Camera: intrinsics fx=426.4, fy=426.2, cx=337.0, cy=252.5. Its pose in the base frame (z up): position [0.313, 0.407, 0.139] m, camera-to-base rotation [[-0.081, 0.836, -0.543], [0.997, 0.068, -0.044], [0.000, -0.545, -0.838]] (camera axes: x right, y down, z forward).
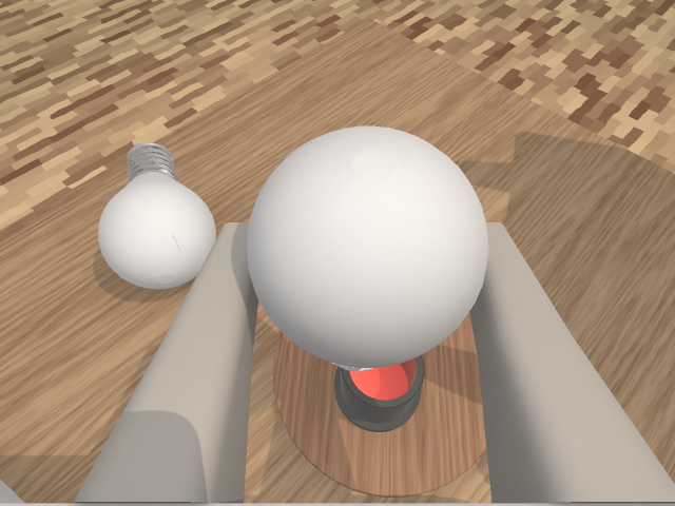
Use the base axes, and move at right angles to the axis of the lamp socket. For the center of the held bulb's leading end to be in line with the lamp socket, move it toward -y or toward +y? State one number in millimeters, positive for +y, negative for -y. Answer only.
8
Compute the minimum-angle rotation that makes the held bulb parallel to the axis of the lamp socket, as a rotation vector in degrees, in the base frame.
[0, 0, 0]
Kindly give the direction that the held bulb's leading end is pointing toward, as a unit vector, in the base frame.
[0.00, 0.00, -1.00]
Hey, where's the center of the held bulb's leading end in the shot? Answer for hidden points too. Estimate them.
(356, 338)
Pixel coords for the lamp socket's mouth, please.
(382, 365)
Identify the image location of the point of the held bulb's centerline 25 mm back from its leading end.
(361, 288)
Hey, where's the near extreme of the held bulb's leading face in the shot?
(349, 369)
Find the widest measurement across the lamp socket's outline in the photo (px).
69
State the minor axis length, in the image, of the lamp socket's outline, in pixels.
65
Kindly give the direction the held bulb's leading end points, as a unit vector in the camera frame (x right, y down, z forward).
[0.00, 0.55, 0.84]
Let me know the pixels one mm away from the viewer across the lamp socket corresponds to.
3.6
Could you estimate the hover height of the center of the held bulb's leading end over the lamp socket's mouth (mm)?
18
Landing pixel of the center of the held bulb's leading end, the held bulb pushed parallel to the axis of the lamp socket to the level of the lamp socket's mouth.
(353, 363)
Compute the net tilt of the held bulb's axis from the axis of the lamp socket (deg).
0
